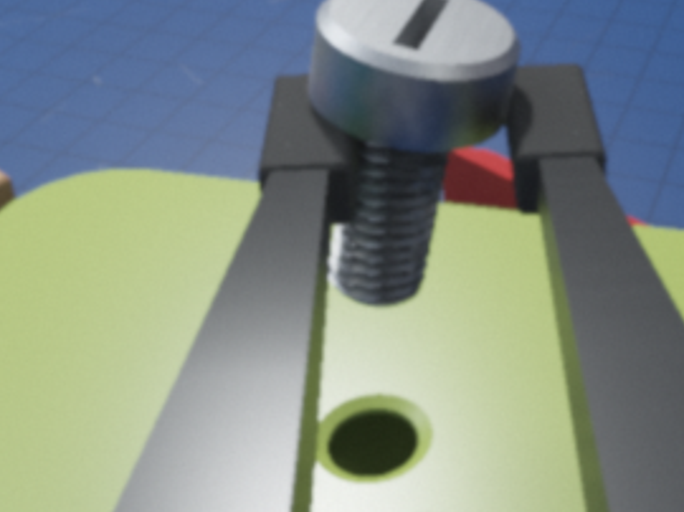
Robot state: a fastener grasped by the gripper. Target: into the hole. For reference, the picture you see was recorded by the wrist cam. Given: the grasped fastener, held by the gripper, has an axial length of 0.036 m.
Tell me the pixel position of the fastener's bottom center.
(376, 279)
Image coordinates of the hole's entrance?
(372, 436)
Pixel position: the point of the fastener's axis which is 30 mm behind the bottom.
(414, 68)
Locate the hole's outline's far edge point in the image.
(370, 403)
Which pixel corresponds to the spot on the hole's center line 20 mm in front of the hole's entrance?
(362, 323)
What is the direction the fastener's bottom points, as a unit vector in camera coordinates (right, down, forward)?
[-0.21, 0.86, 0.46]
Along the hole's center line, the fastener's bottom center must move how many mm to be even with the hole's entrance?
25.8 mm
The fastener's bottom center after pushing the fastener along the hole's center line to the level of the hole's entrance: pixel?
(387, 427)
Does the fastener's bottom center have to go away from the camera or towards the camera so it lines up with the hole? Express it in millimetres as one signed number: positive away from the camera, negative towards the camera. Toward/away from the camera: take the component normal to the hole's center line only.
-1.3
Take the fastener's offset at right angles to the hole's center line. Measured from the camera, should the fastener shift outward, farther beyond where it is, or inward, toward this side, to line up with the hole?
Inward
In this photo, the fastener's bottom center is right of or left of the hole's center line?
right
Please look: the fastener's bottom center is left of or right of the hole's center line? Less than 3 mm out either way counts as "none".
none
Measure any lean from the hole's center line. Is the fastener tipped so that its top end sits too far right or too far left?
right
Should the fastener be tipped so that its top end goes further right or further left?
left
